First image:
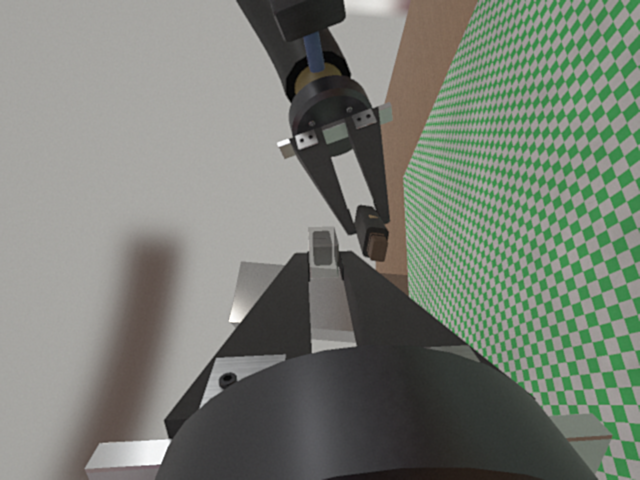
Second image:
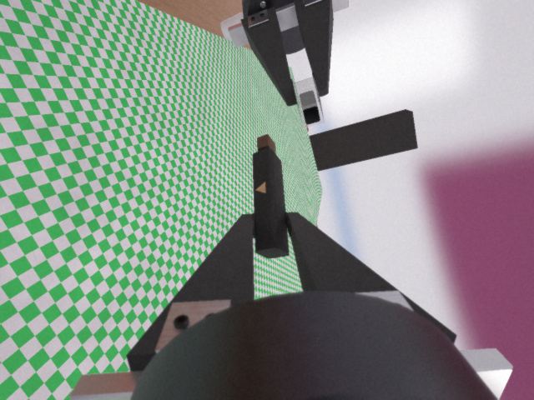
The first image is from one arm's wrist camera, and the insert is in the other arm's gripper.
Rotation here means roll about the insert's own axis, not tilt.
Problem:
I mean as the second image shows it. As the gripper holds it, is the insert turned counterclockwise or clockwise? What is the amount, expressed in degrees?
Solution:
27 degrees counterclockwise

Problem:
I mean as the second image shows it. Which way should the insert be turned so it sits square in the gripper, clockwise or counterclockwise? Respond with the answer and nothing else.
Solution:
Clockwise

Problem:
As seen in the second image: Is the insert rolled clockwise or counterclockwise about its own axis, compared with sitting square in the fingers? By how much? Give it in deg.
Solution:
27 degrees counterclockwise

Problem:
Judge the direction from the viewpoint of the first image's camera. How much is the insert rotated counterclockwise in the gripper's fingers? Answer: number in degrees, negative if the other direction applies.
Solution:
-27
